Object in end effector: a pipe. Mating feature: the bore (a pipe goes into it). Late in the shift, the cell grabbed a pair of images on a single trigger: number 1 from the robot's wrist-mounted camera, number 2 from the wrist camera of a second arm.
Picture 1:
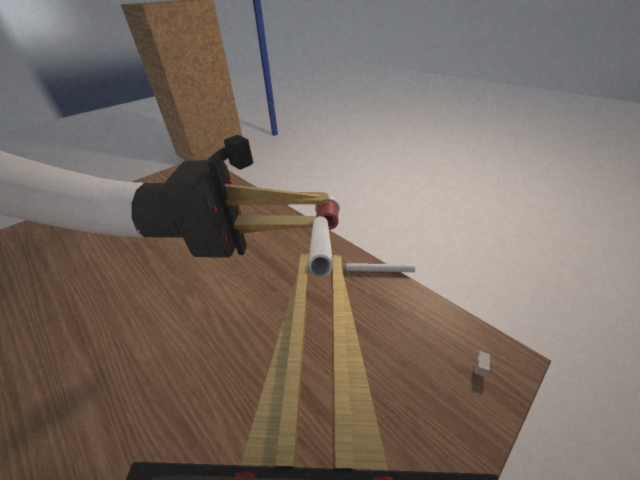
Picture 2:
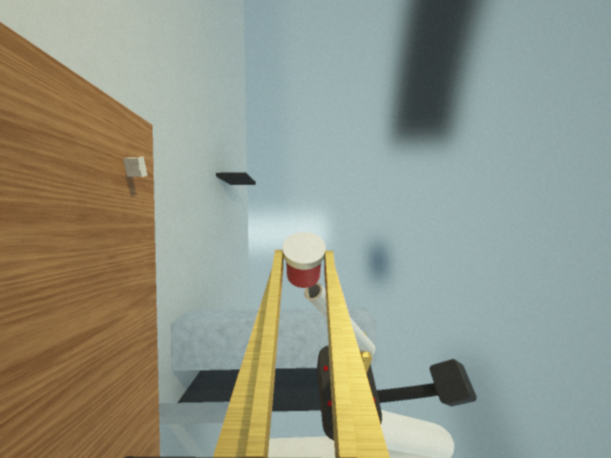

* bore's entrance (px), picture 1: [327, 221]
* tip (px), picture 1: [320, 223]
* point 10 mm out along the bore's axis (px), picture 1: [327, 229]
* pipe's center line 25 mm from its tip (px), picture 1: [320, 230]
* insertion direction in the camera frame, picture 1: [0.02, -0.67, 0.74]
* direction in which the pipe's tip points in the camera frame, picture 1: [0.00, -0.25, 0.97]
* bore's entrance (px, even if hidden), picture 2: [303, 273]
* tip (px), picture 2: [313, 290]
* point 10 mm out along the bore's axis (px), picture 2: [303, 283]
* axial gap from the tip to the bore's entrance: 9.9 mm
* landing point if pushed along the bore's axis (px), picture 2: [313, 281]
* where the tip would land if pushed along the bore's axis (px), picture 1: [320, 216]

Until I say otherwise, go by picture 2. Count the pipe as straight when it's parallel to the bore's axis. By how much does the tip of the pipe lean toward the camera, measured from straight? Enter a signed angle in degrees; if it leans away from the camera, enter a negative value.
4°

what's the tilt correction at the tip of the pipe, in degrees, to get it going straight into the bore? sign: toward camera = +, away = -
-4°

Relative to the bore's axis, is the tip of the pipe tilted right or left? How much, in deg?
28° left

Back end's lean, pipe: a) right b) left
a

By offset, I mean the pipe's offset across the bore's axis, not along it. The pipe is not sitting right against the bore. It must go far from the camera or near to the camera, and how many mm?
Far from the camera, by 5.1 mm.

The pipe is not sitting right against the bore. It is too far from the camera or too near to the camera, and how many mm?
Too near to the camera, by 5.1 mm.
